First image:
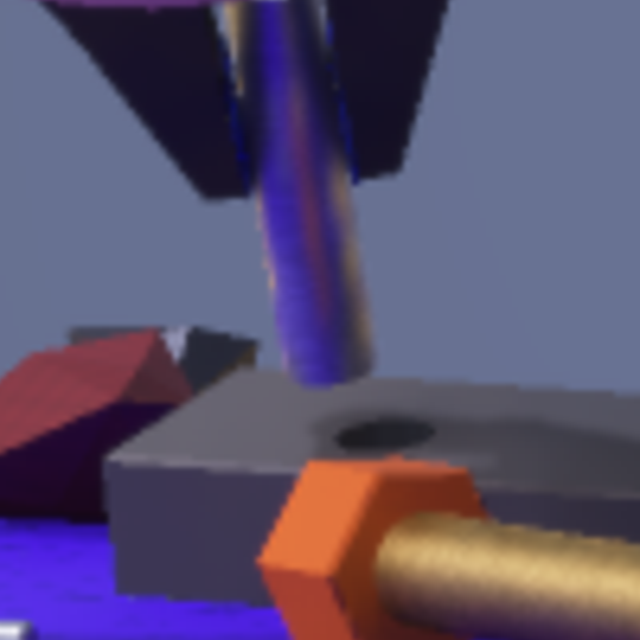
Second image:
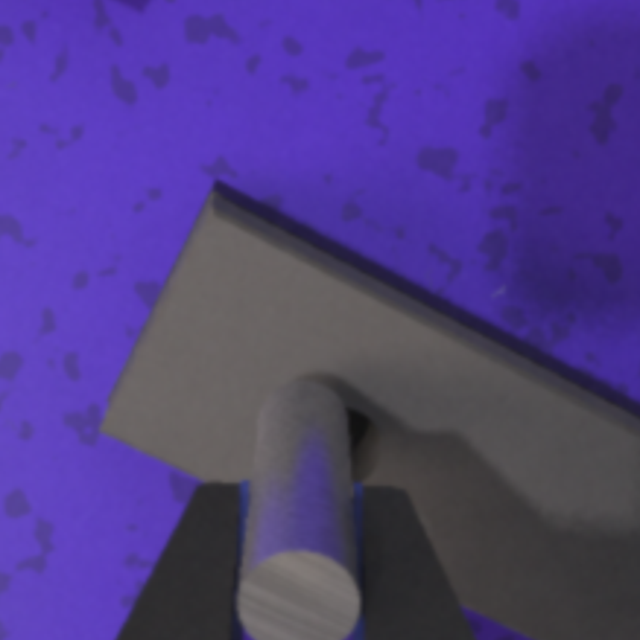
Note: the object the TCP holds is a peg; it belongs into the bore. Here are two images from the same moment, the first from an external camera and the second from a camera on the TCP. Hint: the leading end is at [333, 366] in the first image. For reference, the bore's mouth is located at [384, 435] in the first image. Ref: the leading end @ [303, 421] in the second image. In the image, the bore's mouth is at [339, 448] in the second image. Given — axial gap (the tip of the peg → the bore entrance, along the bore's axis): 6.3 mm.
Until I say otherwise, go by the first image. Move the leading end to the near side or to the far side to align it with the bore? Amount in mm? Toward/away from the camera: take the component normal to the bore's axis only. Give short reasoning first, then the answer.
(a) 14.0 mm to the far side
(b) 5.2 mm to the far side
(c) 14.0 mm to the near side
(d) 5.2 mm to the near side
The first image: leading end at [333, 366], bore at [384, 435]
The second image: leading end at [303, 421], bore at [339, 448]
Let g be the gap along the axis, d the offset away from the first image's camera, and s the offset to the right in the first image
s ≈ -4.7 mm
In the first image it looks 7.6 mm out along the axis: 0.95 g + 0.31 d = 7.6
In the second image it looks -4.1 mm out along the axis: 0.31 g - 0.92 d + 0.26 s = -4.1
Solving: g = 6.3 mm, d = 5.2 mm
=> d
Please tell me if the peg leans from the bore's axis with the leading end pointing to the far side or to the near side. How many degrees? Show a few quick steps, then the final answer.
If it were straight, the peg would be seen about 72° from end-on
It's seen about 68° from end-on
Its back end leans 72 - 68 = 4° to the near side, so its leading end points to the far side
=> far side, 4°
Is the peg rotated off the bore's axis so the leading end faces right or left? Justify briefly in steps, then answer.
Leading end at [333, 366]
30 mm back along its center line: [290, 99]
If it were straight, that would be at [309, 89]
The difference has a component of 19.7 px left
At about 9.86 px/mm, that's 19.7 / 9.86 = 2.0 mm
Its back end leans asin(2.0 / 30) = 4° that way, so its leading end points right
=> right
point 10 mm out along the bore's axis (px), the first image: [377, 343]
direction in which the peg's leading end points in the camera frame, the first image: [0.09, 0.94, 0.34]
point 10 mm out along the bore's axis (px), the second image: [346, 474]
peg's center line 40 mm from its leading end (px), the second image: [299, 588]
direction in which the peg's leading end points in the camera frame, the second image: [0.03, -0.40, 0.92]
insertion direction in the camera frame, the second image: [-0.04, -0.32, 0.95]
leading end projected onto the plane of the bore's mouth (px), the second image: [300, 407]
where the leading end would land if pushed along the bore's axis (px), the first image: [337, 424]
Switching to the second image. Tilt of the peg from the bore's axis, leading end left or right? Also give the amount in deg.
right, 5°
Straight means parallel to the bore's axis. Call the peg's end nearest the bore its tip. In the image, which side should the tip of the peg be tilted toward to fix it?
Left
